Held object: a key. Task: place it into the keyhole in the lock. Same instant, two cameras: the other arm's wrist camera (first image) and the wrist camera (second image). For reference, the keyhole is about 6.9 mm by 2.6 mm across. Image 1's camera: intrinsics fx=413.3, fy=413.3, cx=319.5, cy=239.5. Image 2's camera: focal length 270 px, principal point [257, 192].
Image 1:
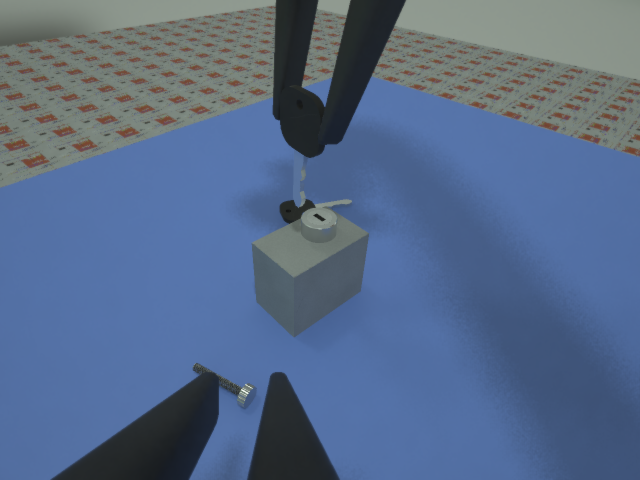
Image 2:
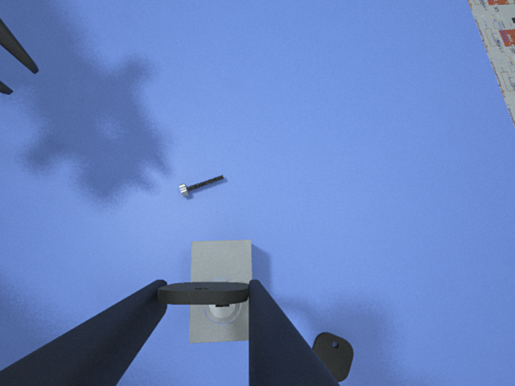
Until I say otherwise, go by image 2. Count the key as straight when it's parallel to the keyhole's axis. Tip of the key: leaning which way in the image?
Right

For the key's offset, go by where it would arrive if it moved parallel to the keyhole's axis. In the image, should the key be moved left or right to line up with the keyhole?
Left

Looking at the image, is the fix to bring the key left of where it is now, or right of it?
The fix is to bring it left.

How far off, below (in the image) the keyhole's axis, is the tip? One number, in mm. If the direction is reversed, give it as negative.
-12

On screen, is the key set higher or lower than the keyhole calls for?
higher
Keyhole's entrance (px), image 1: [319, 217]
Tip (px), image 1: [299, 205]
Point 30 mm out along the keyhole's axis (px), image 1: [322, 163]
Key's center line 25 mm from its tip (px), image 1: [300, 157]
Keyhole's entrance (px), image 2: [222, 304]
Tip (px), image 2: [223, 279]
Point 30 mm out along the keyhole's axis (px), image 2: [215, 318]
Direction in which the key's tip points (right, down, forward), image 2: [0.00, 0.23, 0.97]
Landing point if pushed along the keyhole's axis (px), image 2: [225, 277]
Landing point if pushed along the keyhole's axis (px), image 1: [298, 225]

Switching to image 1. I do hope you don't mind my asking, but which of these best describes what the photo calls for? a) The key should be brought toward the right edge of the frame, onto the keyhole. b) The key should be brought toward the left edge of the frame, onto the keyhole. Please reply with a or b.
a

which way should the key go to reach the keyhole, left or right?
right
